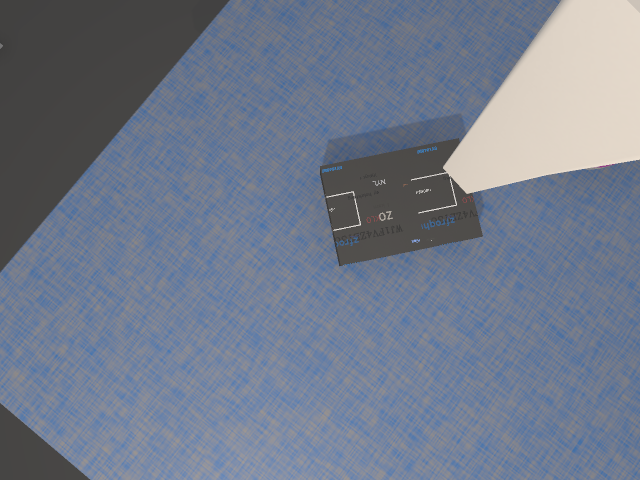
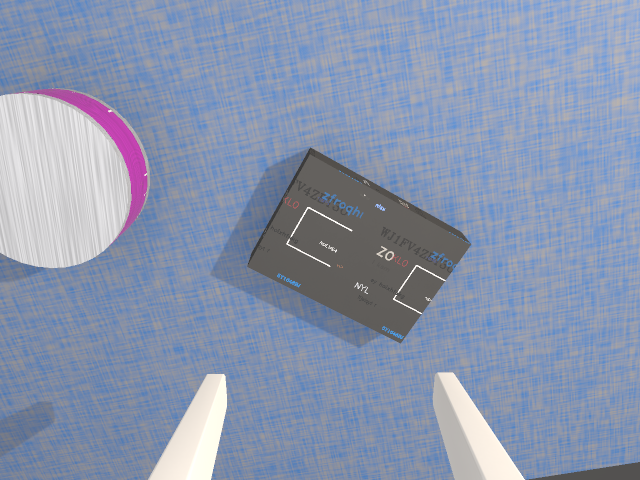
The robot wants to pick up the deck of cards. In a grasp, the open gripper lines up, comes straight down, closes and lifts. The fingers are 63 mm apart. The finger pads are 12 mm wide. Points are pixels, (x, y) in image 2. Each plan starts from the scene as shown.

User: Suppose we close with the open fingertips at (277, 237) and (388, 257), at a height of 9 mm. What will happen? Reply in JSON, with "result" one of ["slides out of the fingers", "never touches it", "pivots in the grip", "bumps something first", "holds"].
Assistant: {"result": "bumps something first"}

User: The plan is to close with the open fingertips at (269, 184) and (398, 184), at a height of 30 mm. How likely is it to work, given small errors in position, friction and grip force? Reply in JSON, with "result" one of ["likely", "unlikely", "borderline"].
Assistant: {"result": "unlikely"}
